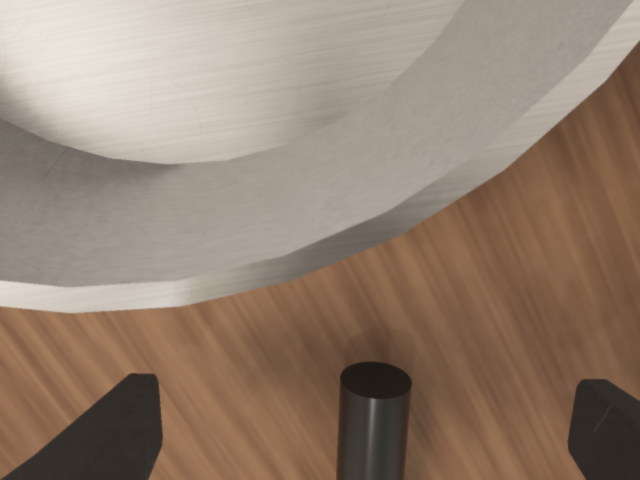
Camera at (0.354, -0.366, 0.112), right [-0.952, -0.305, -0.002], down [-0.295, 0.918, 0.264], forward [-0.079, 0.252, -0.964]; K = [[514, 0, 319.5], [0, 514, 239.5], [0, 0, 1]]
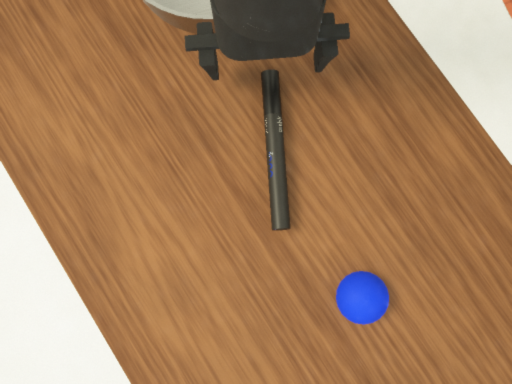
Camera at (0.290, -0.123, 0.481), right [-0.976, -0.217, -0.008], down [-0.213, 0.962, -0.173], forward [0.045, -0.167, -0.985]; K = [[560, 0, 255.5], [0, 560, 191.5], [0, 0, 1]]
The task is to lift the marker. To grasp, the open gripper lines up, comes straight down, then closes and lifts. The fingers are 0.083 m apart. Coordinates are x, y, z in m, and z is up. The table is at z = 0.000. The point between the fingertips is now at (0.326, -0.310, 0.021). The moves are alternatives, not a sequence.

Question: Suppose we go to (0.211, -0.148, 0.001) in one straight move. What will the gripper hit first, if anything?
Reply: The marker

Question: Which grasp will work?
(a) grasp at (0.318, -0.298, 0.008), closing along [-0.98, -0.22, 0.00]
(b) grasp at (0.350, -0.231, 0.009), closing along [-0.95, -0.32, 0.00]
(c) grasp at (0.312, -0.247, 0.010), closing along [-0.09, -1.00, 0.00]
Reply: (a)

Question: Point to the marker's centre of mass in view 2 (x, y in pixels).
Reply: (275, 148)

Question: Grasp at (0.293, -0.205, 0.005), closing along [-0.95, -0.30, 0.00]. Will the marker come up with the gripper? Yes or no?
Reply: Yes

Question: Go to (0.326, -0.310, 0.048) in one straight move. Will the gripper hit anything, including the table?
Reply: No.

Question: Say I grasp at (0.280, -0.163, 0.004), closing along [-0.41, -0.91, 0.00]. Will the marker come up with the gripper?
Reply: No.

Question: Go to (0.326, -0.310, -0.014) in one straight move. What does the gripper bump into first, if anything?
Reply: The table
